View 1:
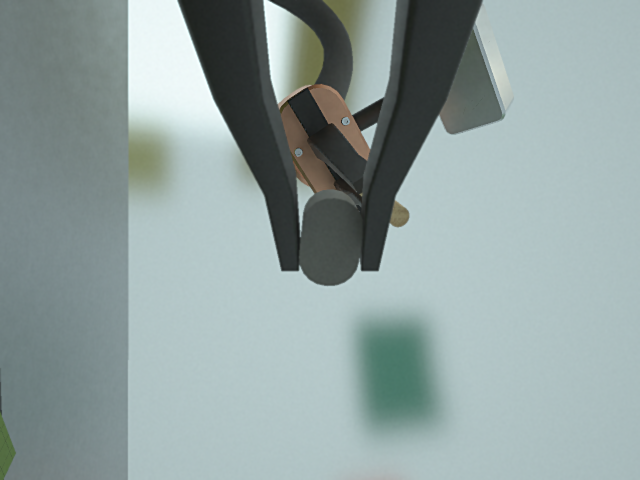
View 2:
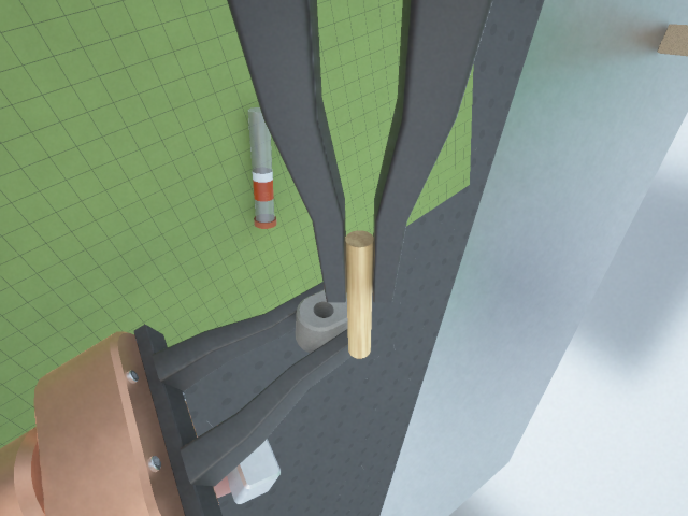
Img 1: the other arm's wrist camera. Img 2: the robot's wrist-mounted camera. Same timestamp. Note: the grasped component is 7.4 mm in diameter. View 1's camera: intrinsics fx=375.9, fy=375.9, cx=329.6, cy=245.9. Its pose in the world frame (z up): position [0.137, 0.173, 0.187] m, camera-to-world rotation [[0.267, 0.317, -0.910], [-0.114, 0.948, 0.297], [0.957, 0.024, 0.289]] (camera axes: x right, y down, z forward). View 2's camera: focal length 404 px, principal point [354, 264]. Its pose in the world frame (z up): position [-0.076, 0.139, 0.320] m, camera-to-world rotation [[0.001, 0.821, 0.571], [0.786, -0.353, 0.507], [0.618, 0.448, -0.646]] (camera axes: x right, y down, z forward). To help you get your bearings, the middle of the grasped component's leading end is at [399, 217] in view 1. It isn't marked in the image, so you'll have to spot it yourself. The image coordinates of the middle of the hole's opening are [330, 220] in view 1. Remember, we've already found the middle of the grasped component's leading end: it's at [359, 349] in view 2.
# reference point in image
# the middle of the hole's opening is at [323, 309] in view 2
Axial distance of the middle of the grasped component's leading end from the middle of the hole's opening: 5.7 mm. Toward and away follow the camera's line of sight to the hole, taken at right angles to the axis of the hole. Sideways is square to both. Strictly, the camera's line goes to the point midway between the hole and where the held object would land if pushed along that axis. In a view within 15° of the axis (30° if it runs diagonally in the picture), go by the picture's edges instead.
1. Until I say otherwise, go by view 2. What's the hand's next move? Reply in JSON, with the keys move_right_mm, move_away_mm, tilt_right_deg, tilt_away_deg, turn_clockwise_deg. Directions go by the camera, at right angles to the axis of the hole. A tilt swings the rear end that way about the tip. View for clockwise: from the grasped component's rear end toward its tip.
{"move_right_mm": -15.1, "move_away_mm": 18.1, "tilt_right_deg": 9, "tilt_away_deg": -4, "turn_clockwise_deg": 0}
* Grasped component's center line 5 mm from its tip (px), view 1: [394, 212]
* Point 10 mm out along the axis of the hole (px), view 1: [329, 213]
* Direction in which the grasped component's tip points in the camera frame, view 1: [0.19, 0.38, -0.91]
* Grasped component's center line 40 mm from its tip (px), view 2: [359, 256]
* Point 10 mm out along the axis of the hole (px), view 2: [326, 292]
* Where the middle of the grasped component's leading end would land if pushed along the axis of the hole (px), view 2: [357, 358]
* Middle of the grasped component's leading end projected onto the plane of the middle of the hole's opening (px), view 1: [403, 221]
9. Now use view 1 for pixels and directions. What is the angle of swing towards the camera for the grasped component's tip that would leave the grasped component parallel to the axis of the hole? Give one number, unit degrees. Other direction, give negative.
8
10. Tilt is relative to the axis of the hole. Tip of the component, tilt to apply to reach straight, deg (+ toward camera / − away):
8°
